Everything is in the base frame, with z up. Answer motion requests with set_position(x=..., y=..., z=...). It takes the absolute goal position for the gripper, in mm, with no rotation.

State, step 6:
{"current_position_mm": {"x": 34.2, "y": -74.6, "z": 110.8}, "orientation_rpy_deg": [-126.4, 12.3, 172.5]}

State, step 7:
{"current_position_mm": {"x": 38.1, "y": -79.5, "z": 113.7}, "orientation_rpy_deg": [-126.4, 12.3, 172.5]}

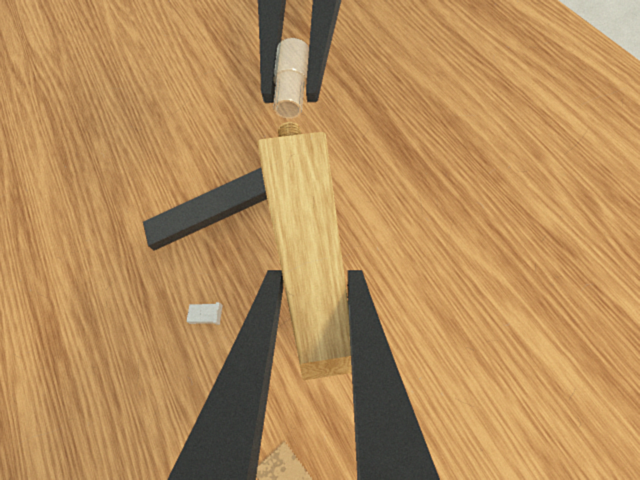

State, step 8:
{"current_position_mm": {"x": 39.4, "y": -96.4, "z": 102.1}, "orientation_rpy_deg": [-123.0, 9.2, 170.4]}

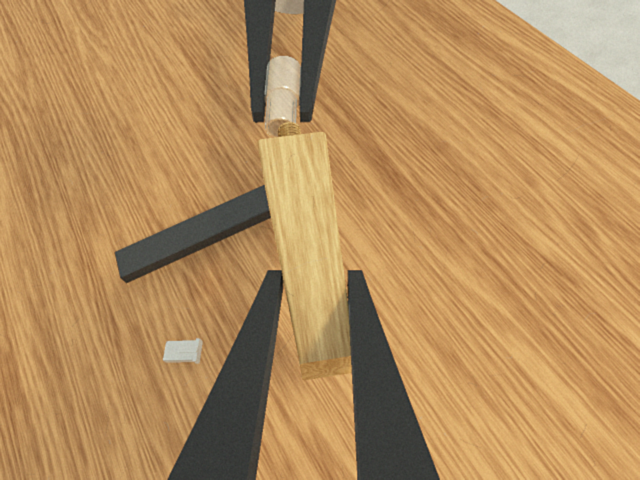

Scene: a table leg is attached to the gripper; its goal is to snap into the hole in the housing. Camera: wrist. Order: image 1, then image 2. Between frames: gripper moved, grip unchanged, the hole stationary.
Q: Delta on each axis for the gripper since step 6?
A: {"x": 5.2, "y": -21.8, "z": -8.7}
